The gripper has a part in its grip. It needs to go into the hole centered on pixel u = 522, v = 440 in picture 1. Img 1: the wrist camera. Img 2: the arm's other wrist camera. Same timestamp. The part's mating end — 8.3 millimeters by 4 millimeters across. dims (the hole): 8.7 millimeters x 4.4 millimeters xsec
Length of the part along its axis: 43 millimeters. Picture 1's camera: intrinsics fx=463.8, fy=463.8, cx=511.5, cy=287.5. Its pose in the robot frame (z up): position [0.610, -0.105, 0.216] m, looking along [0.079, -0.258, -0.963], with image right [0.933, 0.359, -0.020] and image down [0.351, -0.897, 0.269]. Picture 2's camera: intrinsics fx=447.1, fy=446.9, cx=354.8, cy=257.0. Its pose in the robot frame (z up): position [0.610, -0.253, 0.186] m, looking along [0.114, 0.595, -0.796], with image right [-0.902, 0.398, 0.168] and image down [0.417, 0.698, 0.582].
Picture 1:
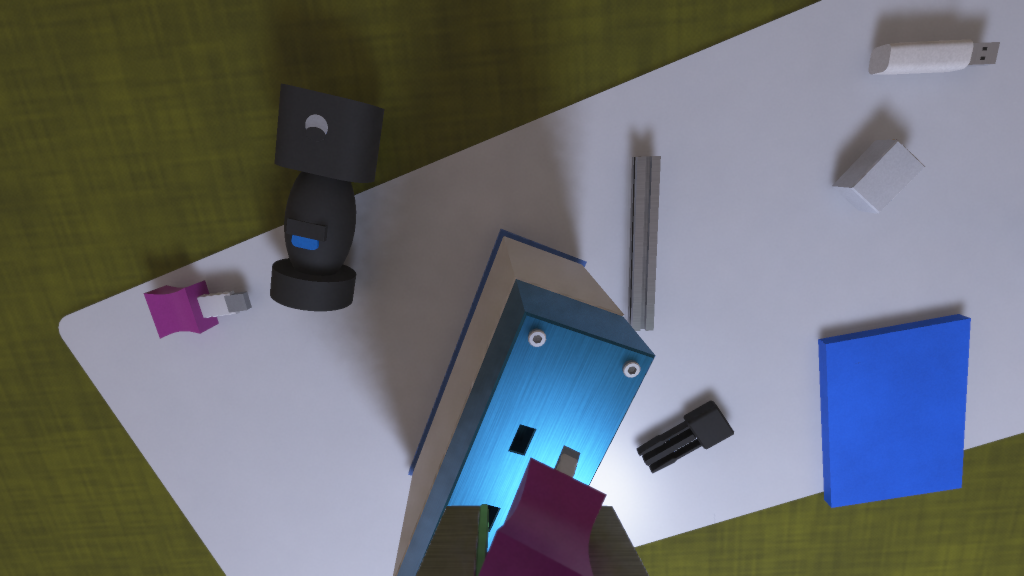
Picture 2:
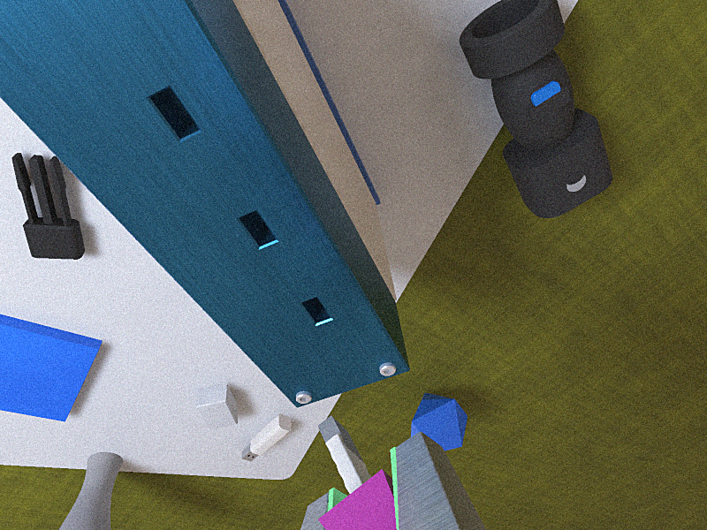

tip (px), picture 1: (565, 463)
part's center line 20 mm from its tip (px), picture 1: (548, 518)
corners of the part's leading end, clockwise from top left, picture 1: (564, 445), (579, 452), (567, 481), (552, 473)
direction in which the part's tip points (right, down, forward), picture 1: [0.27, -0.15, 0.95]
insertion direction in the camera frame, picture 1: [-0.07, -0.30, 0.95]
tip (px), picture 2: (332, 427)
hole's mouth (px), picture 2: (316, 311)
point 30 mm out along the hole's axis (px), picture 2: (318, 414)
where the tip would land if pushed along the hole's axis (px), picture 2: (329, 345)
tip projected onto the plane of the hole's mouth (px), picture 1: (549, 403)

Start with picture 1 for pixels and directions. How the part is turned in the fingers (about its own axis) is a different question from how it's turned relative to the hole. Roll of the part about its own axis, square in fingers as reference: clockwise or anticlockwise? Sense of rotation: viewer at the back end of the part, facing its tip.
clockwise

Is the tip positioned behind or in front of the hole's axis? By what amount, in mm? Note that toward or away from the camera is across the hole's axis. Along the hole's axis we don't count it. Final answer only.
10 mm in front

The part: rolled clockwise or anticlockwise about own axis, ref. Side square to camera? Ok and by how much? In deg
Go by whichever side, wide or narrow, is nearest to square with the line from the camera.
5.0 deg clockwise

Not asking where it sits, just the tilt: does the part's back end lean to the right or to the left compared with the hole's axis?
left

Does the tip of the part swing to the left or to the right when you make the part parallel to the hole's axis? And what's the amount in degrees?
17.8 deg left

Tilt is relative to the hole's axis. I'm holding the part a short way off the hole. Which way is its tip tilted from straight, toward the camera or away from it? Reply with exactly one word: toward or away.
away
